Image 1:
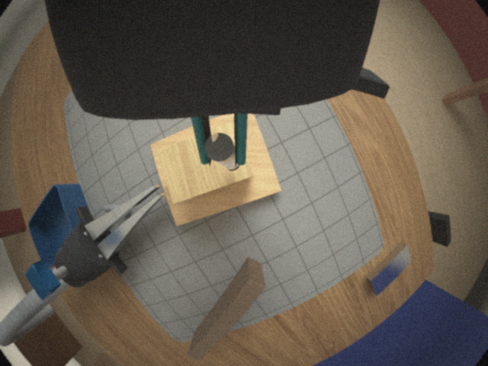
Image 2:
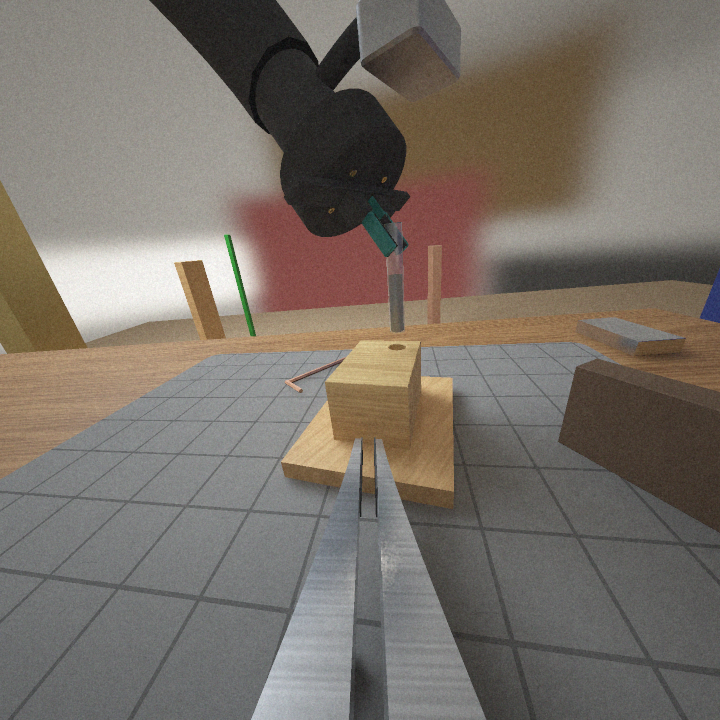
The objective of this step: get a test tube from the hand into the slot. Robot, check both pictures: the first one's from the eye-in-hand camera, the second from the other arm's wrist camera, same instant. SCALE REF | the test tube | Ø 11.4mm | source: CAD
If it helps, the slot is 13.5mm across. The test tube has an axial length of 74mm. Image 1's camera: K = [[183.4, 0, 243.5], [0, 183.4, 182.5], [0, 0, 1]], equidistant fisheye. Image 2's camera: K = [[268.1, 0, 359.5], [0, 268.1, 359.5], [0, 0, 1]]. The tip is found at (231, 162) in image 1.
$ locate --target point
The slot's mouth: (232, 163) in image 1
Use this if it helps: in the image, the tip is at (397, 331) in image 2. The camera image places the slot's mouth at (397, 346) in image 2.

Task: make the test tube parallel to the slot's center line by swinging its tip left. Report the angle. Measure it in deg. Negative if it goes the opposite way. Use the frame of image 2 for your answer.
0
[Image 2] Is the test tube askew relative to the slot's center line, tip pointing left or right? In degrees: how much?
0 degrees
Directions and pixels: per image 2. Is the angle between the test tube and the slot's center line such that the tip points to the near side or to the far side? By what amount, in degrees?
0 degrees
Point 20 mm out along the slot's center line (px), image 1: (230, 161)
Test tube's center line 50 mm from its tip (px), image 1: (225, 154)
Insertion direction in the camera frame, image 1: [0.00, -0.03, 1.00]
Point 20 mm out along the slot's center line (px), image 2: (396, 321)
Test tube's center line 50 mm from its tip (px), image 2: (394, 262)
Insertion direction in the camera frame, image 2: [0.09, 0.92, 0.39]
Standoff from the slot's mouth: 12.4 mm
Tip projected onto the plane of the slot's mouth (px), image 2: (398, 346)
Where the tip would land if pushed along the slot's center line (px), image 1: (232, 163)
